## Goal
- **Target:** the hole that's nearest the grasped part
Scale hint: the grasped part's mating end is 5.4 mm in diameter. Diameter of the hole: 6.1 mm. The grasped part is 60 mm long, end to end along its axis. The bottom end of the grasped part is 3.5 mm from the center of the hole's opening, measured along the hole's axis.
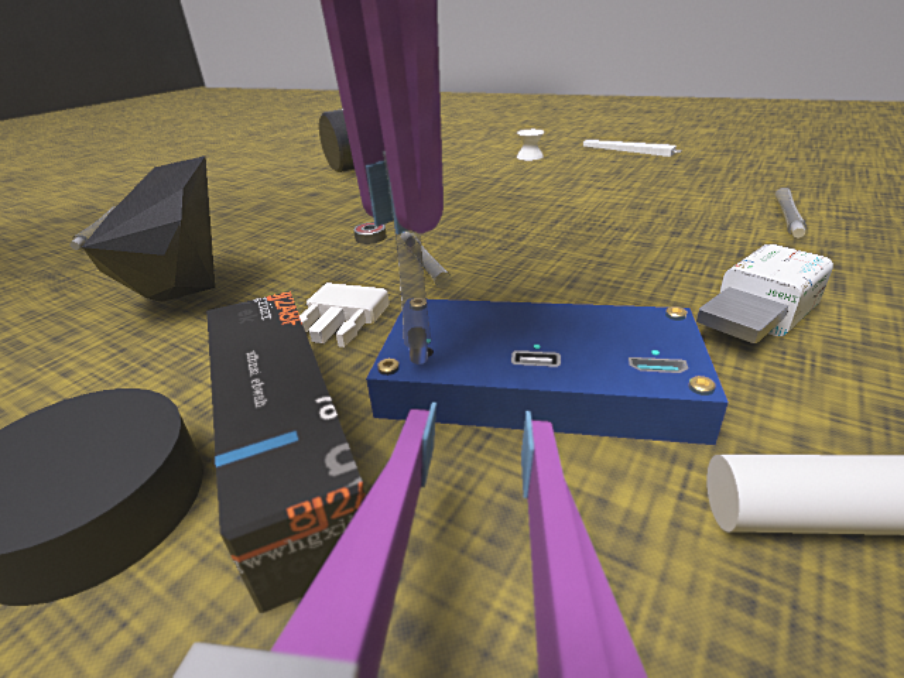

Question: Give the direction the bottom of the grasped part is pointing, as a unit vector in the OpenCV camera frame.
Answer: [0.03, 0.82, 0.57]
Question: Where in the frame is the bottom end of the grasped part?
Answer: (419, 359)
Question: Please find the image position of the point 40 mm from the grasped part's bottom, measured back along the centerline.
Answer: (408, 233)
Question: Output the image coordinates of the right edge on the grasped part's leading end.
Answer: (428, 358)
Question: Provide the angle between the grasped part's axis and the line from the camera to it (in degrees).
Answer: 53°
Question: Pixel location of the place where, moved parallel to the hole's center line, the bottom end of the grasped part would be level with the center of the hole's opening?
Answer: (420, 368)
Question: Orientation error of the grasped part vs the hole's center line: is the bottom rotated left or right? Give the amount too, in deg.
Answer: Left, 1°
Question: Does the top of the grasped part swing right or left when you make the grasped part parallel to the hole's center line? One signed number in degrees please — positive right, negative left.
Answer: -1
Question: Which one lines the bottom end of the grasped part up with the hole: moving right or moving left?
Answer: Right
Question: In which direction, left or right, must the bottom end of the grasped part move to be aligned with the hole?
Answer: Right
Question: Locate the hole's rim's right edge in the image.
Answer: (432, 351)
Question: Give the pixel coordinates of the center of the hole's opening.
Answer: (423, 352)
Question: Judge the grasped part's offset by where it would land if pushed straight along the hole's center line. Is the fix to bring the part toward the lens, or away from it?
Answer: Away from the lens, 8.4 mm.
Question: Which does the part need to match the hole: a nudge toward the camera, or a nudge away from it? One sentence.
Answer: It needs a nudge away from the camera.
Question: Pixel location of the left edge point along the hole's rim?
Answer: (413, 353)
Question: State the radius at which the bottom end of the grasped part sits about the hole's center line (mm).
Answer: 8.6 mm
